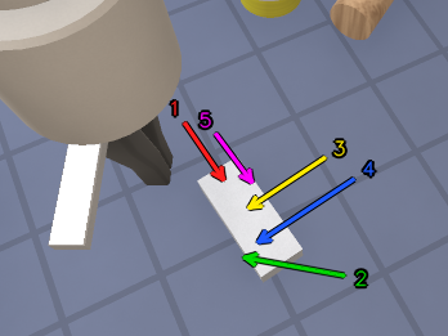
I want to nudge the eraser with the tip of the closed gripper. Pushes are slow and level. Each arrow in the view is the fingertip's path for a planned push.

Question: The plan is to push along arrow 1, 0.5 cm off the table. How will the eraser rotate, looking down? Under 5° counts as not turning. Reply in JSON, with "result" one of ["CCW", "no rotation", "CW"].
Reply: {"result": "no rotation"}

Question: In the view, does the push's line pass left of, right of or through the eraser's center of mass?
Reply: Through it

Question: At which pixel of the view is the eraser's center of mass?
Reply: (249, 218)

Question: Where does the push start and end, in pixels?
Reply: From (185, 123) to (222, 179)
